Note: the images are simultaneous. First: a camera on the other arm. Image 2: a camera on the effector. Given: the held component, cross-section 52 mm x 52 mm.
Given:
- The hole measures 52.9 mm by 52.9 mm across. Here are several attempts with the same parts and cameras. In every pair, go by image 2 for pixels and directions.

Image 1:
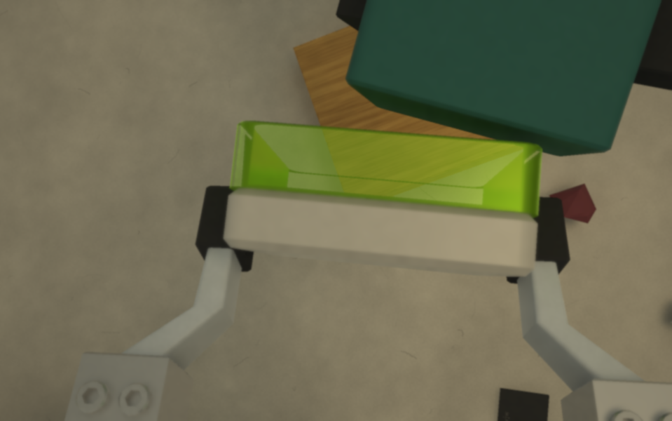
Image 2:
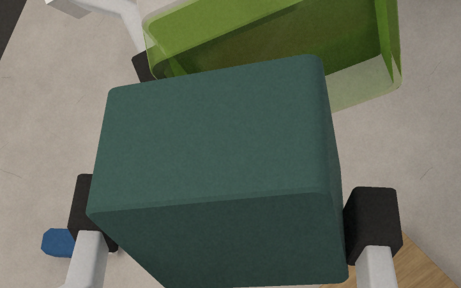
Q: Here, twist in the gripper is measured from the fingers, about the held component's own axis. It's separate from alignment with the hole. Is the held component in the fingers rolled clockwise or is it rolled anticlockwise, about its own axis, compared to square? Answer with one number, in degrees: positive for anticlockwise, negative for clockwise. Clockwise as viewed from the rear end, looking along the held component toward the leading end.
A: 17

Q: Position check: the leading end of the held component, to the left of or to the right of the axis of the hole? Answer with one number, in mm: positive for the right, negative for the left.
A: -18.2

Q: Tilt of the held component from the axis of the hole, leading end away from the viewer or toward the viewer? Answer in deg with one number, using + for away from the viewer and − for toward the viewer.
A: 11

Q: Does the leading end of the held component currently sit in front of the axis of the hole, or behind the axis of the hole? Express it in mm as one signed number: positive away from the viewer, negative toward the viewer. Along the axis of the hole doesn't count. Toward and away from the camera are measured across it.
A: 1.9

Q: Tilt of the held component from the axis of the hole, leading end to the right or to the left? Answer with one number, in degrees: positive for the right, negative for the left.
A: 13

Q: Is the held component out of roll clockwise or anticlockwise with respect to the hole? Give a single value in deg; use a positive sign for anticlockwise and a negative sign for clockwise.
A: -5

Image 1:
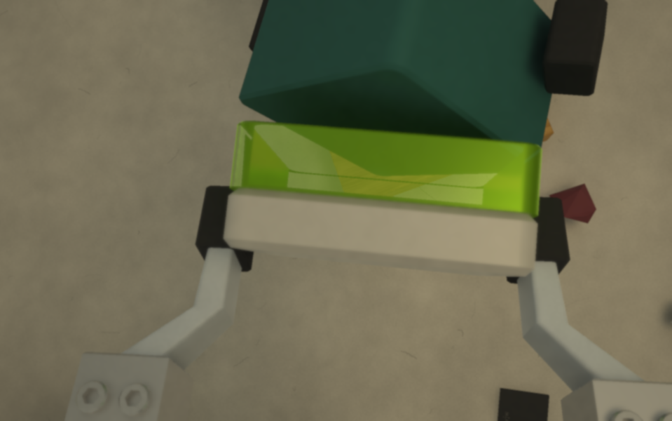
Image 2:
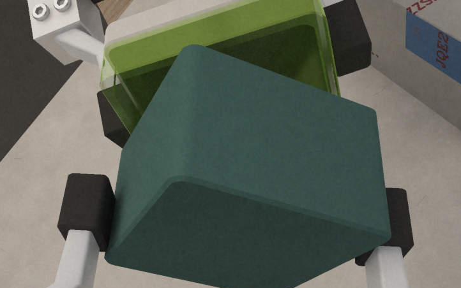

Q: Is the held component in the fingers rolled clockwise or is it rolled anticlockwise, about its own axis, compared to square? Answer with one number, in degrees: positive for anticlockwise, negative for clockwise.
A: -25

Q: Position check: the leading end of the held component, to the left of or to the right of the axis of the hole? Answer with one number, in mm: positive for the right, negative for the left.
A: 0.4

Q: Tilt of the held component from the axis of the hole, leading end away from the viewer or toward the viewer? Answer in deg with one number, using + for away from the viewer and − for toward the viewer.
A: -8

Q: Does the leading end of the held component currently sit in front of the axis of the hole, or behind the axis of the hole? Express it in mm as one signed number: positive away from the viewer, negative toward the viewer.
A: -2.4

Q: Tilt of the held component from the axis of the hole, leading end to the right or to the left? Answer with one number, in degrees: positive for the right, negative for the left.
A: 7

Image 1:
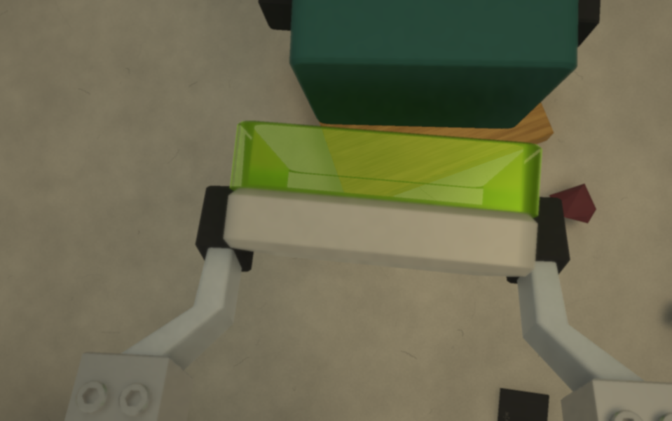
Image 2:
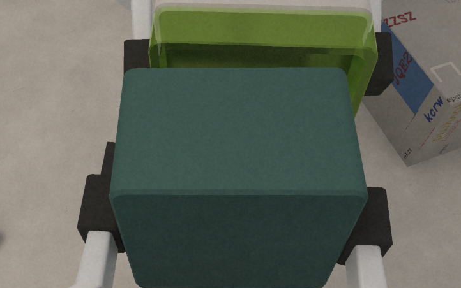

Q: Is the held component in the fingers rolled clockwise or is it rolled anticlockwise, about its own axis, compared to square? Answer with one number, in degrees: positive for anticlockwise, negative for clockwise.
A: 0

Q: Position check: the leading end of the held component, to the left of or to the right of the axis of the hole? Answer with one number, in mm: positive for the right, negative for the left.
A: -6.5

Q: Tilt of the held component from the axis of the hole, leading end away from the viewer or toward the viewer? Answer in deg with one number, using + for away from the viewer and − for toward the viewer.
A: 2

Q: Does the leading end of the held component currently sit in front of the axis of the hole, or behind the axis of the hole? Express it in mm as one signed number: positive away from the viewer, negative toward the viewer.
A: -8.0

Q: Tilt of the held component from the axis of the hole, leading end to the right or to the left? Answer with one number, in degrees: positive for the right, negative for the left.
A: -3

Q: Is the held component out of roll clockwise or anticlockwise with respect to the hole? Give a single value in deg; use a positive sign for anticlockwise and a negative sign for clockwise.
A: 0

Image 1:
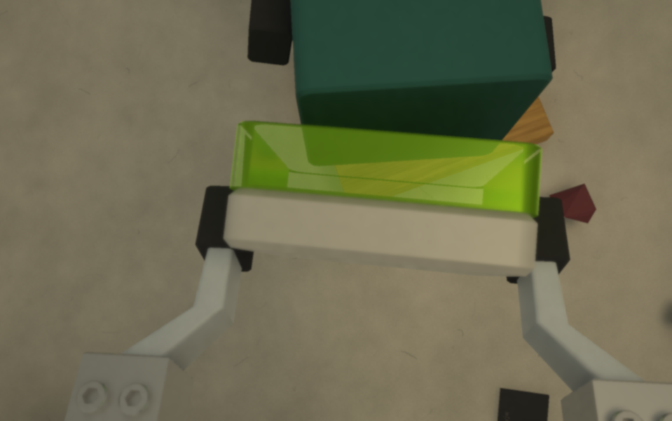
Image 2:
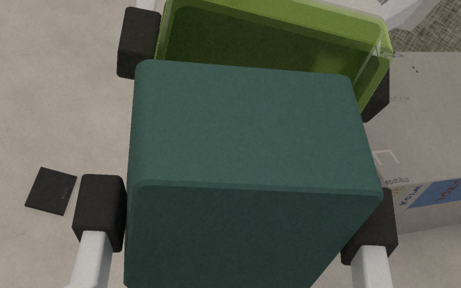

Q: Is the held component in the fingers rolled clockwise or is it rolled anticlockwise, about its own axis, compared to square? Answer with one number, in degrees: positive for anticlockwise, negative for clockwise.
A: -10

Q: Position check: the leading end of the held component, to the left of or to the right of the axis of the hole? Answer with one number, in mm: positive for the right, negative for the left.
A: -6.0

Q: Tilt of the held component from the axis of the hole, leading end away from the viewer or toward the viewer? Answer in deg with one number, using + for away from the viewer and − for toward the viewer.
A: -8

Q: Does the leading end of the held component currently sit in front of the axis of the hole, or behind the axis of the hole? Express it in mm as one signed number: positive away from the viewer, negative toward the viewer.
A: 2.1

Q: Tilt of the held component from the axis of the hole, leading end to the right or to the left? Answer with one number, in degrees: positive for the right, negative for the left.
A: -8

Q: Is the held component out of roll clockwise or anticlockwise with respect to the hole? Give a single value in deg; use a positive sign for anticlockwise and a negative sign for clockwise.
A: 4

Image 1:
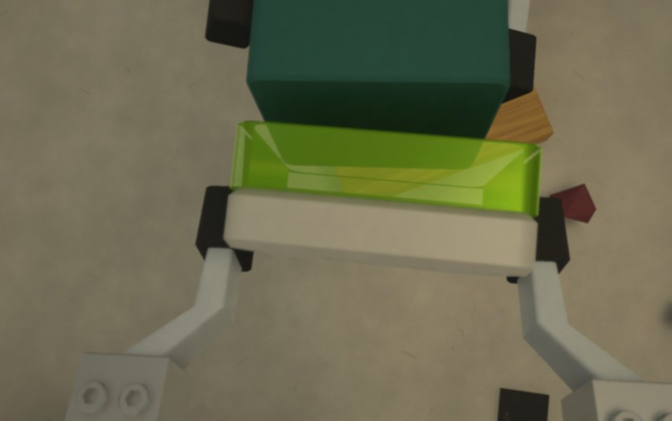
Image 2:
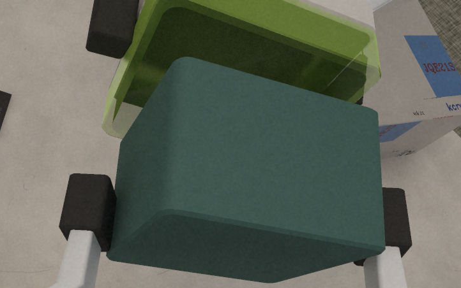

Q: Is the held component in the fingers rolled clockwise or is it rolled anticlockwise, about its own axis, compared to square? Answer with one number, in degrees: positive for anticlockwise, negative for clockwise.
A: -24

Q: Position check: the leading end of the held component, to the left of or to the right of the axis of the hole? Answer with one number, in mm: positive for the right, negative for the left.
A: 2.7

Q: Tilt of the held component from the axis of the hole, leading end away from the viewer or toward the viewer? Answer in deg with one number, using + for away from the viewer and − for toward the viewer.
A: -9

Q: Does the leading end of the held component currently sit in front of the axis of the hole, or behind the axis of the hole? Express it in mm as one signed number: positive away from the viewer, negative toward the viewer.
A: 1.0

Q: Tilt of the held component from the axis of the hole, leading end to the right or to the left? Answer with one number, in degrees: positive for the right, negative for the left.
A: 0

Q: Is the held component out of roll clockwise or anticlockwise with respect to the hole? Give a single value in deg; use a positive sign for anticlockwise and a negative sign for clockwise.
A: 0
